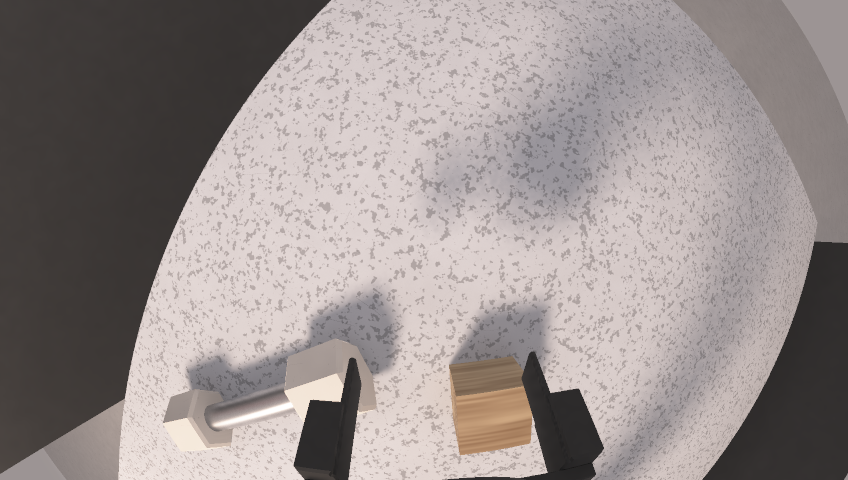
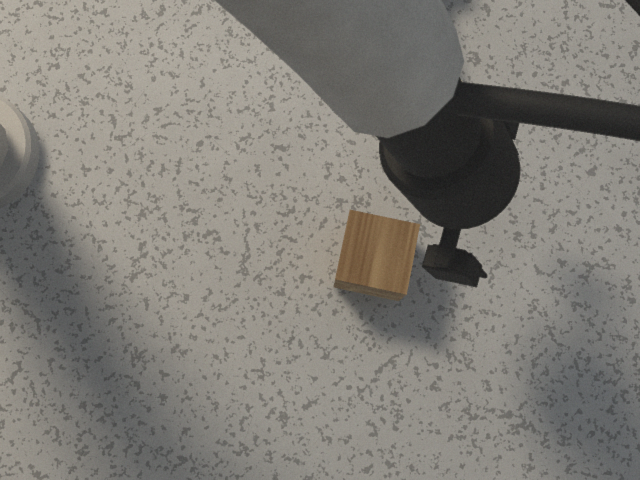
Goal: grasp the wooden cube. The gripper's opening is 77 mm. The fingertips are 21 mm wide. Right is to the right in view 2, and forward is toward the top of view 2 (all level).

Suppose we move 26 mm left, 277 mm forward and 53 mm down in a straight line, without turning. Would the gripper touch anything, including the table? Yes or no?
Yes
